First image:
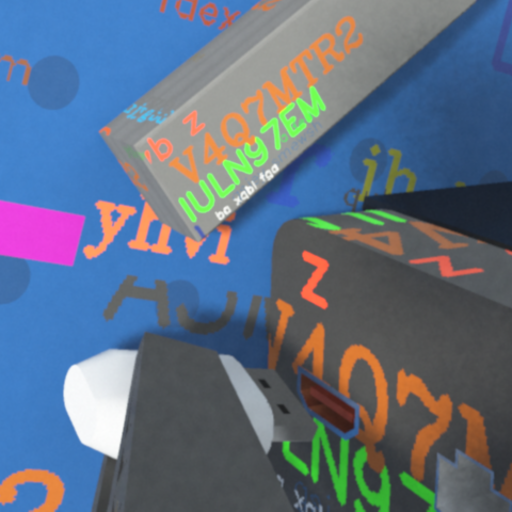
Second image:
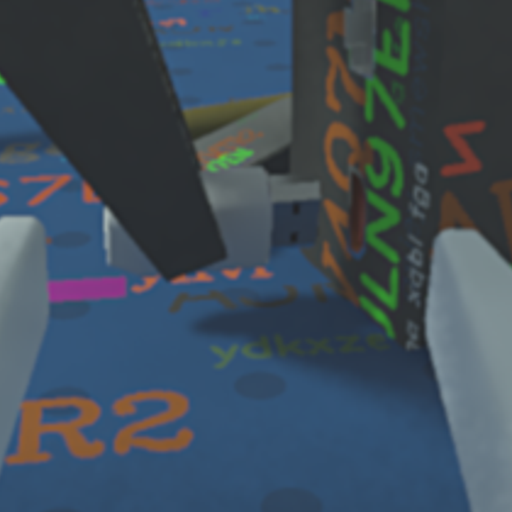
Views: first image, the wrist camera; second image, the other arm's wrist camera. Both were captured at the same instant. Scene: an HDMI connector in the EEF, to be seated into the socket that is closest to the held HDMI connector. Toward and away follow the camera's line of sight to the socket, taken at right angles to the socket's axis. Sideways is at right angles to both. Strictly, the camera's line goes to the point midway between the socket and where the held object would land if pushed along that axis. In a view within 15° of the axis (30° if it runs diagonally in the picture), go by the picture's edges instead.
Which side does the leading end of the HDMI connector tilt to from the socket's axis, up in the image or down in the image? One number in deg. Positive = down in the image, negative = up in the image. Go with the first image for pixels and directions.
10
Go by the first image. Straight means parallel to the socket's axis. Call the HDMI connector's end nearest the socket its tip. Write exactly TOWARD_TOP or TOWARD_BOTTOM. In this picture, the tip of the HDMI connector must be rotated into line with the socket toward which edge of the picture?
TOWARD_TOP
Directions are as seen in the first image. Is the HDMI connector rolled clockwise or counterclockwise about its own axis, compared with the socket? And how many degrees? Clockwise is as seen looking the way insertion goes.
clockwise, 15°
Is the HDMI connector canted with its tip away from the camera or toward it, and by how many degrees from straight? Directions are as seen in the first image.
Tip away from the camera, 6°
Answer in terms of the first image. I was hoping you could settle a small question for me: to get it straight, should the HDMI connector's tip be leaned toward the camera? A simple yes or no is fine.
Yes
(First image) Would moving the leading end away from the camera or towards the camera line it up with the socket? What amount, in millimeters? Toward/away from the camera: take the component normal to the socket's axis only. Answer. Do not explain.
away, 2 mm
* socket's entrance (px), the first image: (326, 405)
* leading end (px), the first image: (291, 408)
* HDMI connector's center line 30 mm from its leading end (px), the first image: (118, 404)
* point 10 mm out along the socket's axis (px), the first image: (273, 416)
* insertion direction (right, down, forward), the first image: [0.92, -0.06, 0.40]
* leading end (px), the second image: (316, 213)
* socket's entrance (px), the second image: (357, 214)
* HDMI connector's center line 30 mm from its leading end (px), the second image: (142, 227)
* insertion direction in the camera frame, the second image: [0.92, -0.16, 0.36]
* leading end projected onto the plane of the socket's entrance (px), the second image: (354, 206)
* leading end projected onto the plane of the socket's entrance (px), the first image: (331, 400)
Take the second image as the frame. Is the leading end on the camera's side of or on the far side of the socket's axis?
far side
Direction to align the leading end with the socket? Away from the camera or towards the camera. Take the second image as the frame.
towards
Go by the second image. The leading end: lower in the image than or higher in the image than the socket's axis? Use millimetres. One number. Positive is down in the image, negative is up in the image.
-2
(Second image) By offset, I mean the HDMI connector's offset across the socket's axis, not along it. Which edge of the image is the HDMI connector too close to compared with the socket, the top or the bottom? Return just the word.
top
